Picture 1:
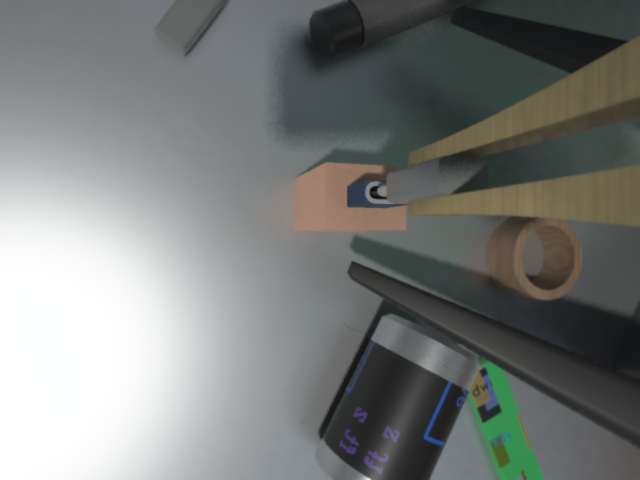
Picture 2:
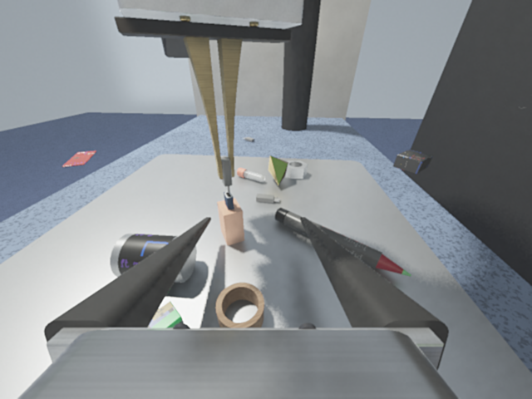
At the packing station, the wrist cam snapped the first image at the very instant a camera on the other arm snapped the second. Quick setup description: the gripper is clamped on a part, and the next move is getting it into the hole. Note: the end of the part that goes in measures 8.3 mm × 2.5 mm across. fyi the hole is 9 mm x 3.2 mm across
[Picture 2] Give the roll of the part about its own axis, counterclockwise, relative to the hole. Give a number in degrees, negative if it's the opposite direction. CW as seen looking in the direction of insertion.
0
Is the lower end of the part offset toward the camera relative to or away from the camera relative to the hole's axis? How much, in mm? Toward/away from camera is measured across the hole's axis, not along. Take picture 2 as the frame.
0 mm
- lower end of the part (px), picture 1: (393,191)
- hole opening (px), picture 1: (386,193)
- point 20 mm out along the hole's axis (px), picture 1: (427,184)
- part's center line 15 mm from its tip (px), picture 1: (424,184)
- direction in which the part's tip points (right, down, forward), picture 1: [-0.29, 0.00, 0.96]
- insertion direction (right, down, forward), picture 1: [-0.29, 0.00, 0.96]
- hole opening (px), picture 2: (228,194)
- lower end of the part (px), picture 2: (227,190)
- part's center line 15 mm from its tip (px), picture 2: (226,175)
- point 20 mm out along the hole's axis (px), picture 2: (226,173)
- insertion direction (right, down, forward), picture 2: [0.00, 0.84, 0.55]
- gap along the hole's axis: 4 mm
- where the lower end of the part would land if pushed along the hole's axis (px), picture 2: (228,194)
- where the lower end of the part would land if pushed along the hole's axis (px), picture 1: (386,193)
